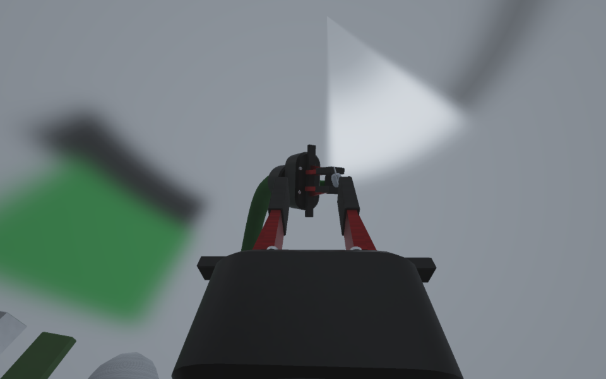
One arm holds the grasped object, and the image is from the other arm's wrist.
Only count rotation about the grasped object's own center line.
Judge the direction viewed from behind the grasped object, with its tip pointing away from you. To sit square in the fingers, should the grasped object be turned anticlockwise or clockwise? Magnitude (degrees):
16.8° anticlockwise
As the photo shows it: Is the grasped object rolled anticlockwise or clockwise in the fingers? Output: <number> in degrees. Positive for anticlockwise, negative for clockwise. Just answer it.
+16.8
